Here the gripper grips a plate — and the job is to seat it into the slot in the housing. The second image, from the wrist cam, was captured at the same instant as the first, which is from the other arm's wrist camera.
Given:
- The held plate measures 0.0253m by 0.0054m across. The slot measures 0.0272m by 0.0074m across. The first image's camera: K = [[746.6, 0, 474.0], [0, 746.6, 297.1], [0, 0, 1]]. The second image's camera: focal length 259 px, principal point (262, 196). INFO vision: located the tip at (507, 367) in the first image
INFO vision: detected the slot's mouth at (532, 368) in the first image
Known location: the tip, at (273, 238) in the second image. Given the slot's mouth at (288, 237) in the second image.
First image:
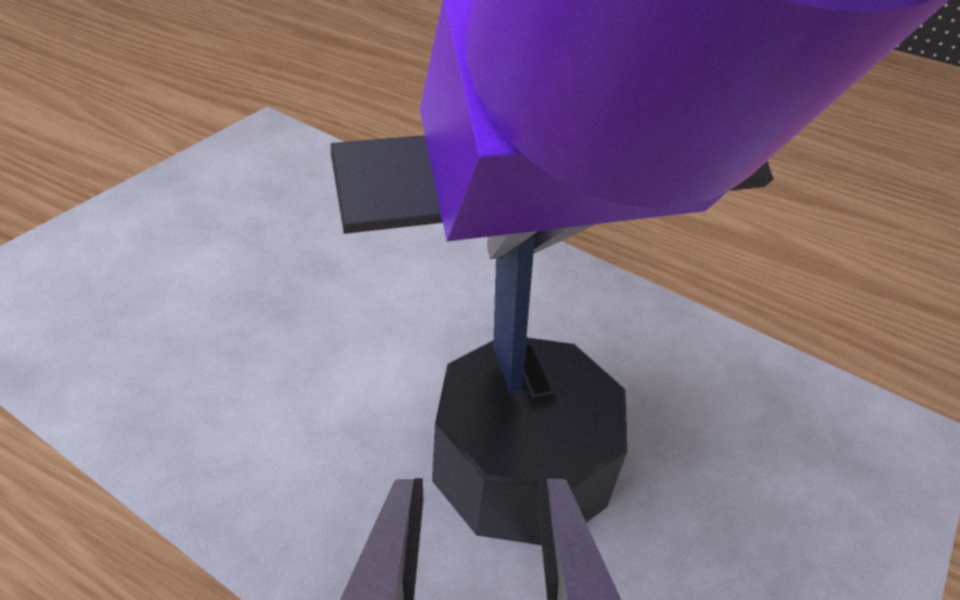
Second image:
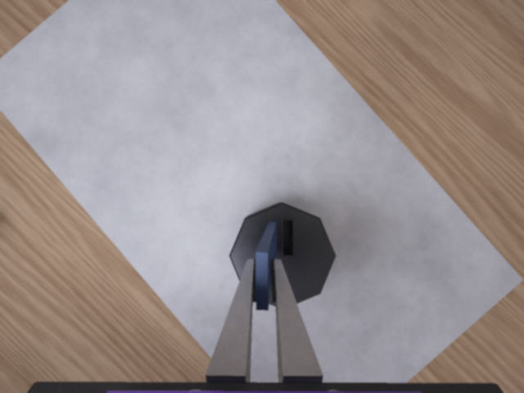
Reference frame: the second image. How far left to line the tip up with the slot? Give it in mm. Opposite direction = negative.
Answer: -11.8
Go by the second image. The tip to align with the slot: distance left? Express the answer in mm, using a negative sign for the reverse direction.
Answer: -11.8
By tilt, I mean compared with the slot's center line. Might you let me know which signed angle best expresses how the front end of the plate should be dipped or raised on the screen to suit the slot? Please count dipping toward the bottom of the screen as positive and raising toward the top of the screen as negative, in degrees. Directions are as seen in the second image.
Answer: +4°
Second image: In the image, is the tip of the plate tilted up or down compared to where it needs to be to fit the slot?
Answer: up
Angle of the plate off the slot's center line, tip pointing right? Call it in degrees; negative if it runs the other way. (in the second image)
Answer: 5
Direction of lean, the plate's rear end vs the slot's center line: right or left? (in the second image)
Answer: Left
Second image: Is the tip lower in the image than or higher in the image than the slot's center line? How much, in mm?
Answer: 0.1 mm higher
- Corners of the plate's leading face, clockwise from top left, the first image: (493, 346), (505, 344), (522, 390), (509, 393)
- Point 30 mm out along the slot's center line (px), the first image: (541, 319)
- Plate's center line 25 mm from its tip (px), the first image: (509, 331)
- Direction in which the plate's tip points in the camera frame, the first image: [0.00, 0.66, 0.75]
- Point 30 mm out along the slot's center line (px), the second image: (292, 244)
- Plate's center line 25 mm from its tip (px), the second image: (271, 245)
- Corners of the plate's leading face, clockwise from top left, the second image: (269, 221), (276, 221), (276, 254), (269, 254)
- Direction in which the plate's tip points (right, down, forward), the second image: [0.10, -0.05, 0.99]
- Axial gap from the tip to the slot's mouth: 2.7 mm
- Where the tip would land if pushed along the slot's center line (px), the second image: (272, 237)
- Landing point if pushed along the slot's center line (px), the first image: (506, 372)
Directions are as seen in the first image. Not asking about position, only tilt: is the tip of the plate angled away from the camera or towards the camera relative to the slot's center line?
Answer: Away
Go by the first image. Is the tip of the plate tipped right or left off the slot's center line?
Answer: Right
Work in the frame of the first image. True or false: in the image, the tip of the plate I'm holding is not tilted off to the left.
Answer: True
